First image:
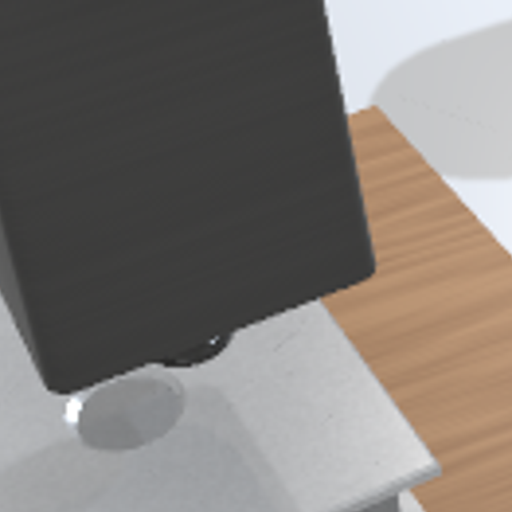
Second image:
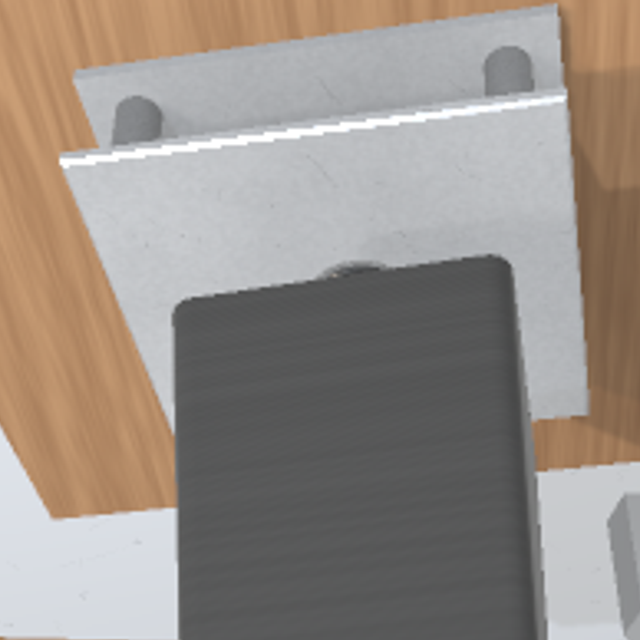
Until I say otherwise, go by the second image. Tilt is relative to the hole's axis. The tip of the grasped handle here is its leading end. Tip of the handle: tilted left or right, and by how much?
Left by 2°

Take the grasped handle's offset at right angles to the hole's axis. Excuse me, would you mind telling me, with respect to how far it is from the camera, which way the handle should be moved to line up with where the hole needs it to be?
Farther from the camera

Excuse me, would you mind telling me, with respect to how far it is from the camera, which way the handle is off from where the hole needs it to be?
Too near the camera
